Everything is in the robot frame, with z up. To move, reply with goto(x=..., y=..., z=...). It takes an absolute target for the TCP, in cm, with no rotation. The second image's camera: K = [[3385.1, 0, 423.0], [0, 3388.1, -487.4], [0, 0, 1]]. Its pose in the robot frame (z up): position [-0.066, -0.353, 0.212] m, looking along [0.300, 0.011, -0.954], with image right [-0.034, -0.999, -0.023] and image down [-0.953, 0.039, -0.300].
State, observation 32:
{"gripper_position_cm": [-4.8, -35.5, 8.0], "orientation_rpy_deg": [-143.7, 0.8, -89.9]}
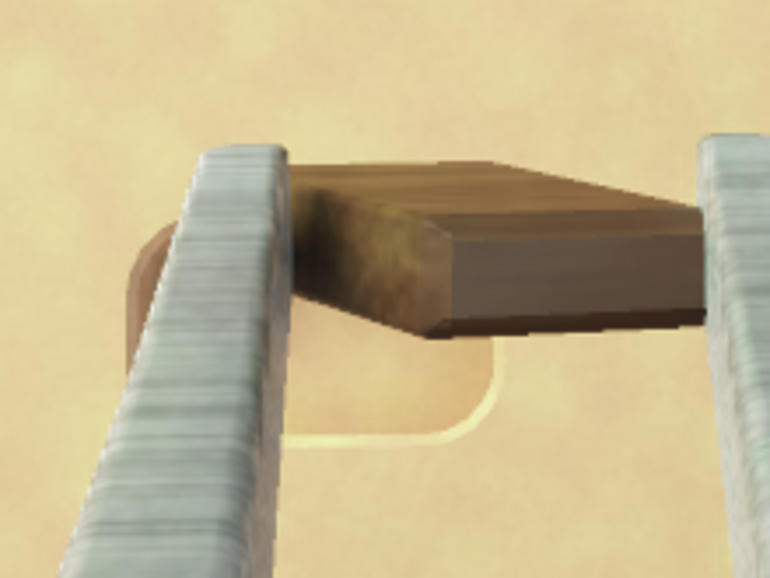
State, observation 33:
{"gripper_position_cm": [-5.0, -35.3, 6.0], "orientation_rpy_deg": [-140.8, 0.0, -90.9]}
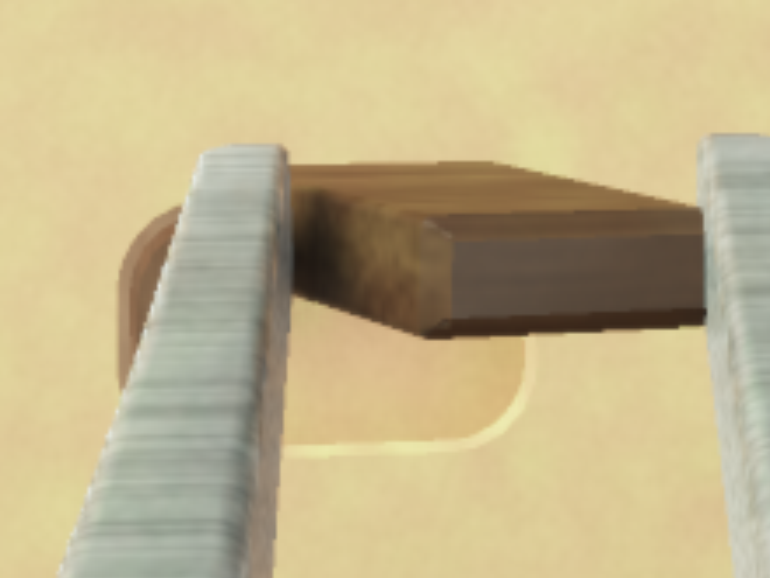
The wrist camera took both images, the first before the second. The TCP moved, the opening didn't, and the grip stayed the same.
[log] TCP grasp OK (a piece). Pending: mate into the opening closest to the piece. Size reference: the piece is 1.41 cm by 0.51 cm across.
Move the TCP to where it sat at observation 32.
goto(x=-4.8, y=-35.5, z=8.0)

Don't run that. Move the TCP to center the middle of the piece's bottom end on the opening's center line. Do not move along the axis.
goto(x=-5.3, y=-35.0, z=6.0)
